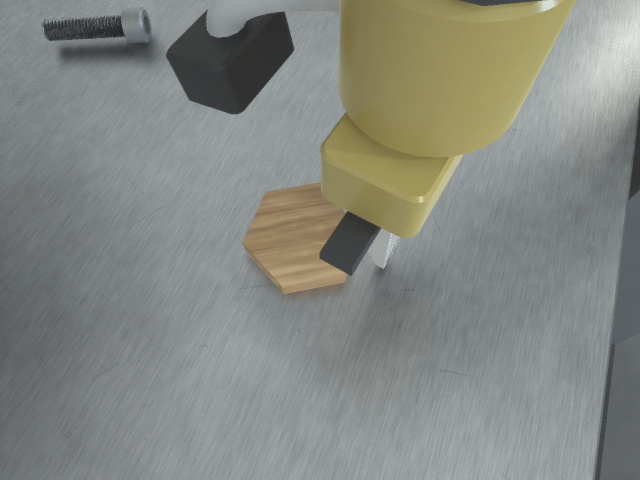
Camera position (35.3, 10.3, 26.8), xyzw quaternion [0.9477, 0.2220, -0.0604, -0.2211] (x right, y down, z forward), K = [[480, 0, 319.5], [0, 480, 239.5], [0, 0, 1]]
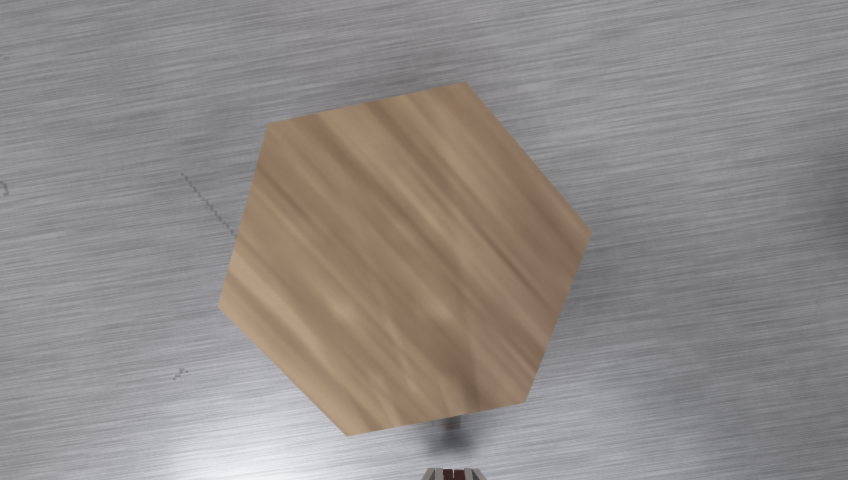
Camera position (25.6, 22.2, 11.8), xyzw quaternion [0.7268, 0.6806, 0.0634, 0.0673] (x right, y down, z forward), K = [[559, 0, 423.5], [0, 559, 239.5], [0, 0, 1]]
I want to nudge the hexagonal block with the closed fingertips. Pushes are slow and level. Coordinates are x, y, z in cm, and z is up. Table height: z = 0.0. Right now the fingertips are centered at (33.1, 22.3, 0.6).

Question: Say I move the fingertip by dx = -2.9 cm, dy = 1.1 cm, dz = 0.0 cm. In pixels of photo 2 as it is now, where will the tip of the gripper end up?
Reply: (497, 354)

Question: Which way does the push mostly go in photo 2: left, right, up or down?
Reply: up

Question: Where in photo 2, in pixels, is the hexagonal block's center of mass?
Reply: (403, 262)

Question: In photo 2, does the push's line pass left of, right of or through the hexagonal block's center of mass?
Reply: Right of it

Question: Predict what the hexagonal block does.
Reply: It slides, and turns counterclockwise by about 10° (seen from above).

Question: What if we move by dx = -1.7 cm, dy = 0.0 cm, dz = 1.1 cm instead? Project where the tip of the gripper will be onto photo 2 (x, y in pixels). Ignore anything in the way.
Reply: (451, 433)

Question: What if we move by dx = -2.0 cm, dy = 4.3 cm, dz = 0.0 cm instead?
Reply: (649, 382)
